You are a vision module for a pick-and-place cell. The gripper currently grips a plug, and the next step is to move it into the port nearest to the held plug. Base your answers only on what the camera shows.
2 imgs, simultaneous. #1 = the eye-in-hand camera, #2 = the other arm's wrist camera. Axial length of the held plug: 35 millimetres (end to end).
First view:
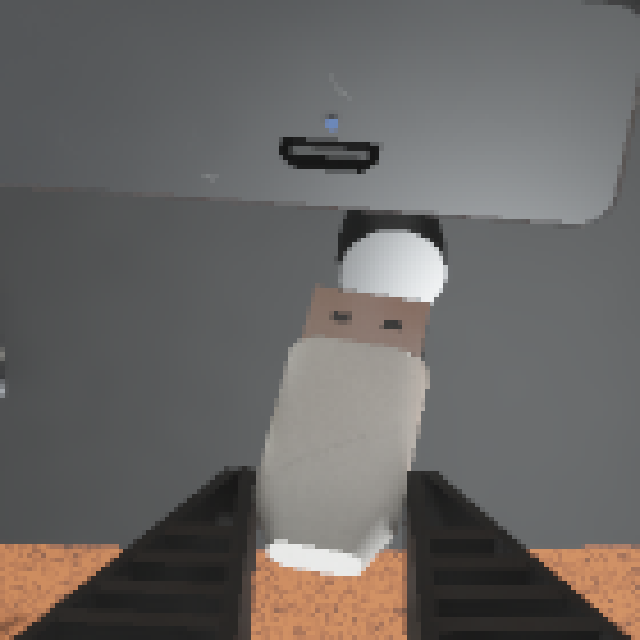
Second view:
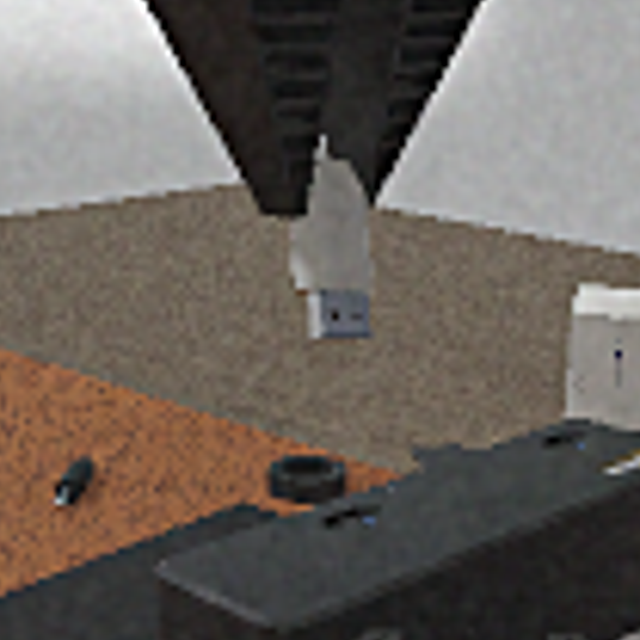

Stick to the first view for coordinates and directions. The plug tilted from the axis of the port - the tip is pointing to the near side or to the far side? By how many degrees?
18° to the near side

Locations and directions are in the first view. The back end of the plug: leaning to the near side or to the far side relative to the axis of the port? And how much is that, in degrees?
18° to the far side

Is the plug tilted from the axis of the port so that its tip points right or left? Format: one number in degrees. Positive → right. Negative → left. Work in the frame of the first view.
11

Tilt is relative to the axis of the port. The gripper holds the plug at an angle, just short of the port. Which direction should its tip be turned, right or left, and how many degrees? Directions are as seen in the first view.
Left, 11 degrees

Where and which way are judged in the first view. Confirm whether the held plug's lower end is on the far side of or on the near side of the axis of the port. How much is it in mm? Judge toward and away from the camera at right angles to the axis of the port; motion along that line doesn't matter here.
0.8 mm to the near side
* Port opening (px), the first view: [329, 155]
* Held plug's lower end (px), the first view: [373, 303]
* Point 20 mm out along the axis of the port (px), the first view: [327, 228]
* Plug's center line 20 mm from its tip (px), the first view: [341, 443]
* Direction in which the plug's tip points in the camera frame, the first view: [0.20, -0.76, 0.62]
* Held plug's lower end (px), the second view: [338, 339]
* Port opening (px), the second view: [349, 516]
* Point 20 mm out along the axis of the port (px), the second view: [352, 422]
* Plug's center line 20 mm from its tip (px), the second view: [329, 236]
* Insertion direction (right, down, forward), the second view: [-0.05, 0.96, 0.27]
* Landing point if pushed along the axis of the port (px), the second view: [334, 525]
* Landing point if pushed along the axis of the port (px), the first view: [368, 150]

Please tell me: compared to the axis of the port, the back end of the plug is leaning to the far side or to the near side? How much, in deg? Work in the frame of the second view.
20° to the far side
